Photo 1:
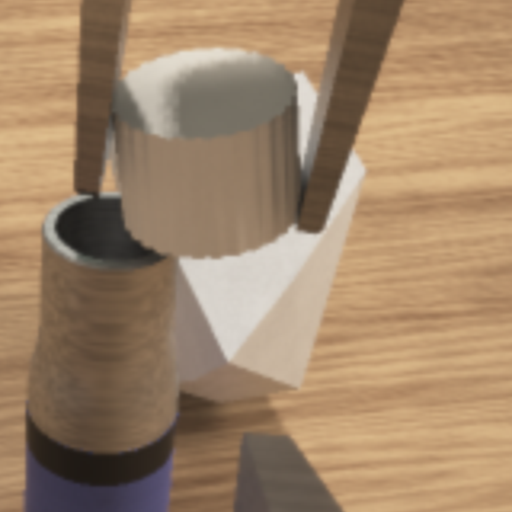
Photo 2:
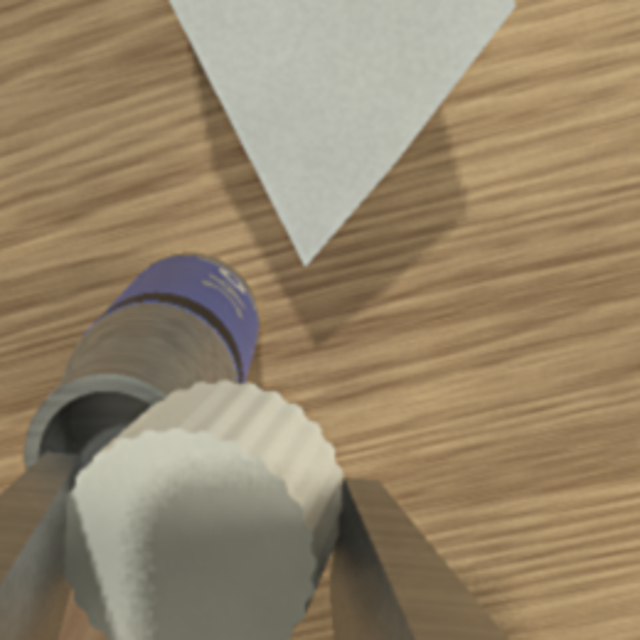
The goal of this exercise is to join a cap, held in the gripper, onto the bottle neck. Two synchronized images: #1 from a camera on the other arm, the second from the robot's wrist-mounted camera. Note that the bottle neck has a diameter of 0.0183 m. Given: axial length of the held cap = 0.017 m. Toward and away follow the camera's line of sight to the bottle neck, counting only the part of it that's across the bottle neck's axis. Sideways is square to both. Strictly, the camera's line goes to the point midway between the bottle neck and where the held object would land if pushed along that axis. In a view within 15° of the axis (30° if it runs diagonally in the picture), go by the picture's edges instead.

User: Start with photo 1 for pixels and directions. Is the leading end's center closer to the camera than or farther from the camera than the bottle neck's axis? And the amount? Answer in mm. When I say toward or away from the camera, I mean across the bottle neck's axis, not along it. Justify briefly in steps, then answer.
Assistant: Photo 1: leading end at [212, 209], bottle neck at [112, 227]
Photo 2: leading end at [229, 493], bottle neck at [110, 462]
Let g be the gap along the axis, d the offset away from photo 1's camera, and s the offset to the right in photo 1
s ≈ 12.6 mm
In photo 1 it looks 3.0 mm out along the axis: 0.83 g + 0.55 d - 0.02 s = 3.0
In photo 2 it looks -3.1 mm out along the axis: 0.36 g - 0.83 d - 0.43 s = -3.1
Solving: g = 4.5 mm, d = -0.8 mm
Answer: Closer, 0.8 mm
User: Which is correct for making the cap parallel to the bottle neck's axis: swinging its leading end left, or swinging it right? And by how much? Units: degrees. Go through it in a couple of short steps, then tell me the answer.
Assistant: Leading end at [212, 209]
10 mm back along its center line: [207, 140]
If it were straight, that would be at [219, 141]
The difference has a component of 12.0 px left
At about 8.08 px/mm, that's 12.0 / 8.08 = 1.5 mm
Its back end leans asin(1.5 / 10) = 9° that way, so its leading end points right
Answer: Left, 9 deg
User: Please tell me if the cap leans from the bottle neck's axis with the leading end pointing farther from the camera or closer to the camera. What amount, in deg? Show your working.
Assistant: If it were straight, the cap would be seen about 57° from end-on
It's seen about 58° from end-on
Its back end leans 58 - 57 = 1° farther from the camera, so its leading end points closer to the camera
Answer: Closer, 1 deg
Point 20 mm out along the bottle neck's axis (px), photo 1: [119, 90]
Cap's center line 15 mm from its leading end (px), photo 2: [189, 549]
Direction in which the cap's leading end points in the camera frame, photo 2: [0.26, -0.30, 0.92]
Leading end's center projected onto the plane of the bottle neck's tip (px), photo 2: [233, 478]
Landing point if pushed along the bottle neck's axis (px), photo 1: [208, 238]
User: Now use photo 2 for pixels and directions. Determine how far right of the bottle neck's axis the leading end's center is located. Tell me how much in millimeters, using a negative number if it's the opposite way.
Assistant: 12.2
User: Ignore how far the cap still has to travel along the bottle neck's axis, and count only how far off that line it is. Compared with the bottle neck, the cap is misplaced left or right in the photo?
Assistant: Right
